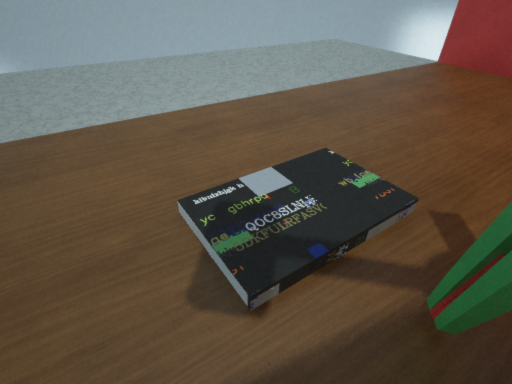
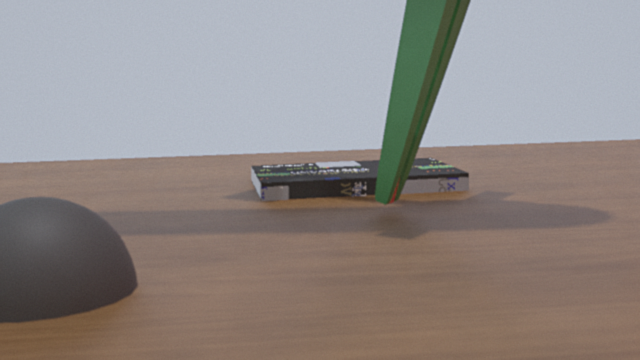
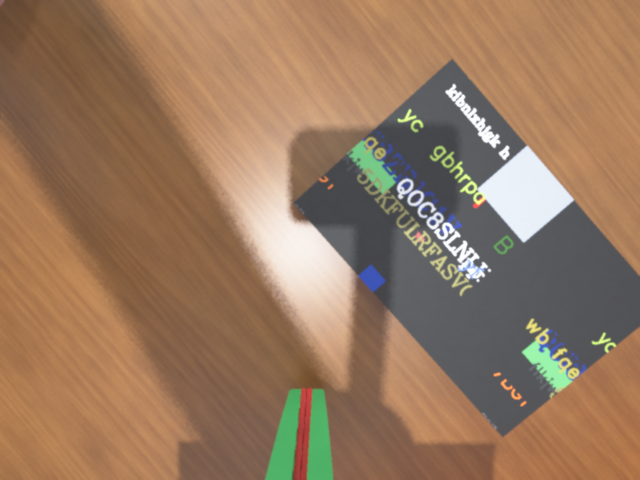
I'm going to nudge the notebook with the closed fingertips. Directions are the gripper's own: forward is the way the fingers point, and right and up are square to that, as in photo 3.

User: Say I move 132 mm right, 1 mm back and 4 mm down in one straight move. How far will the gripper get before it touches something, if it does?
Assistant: About 60 mm

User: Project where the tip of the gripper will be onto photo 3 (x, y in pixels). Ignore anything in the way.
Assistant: (622, 405)

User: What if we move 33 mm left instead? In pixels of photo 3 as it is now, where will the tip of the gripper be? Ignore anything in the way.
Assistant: (231, 393)

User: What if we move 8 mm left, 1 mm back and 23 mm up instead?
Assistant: (286, 352)

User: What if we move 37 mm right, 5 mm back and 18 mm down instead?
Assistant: (394, 435)
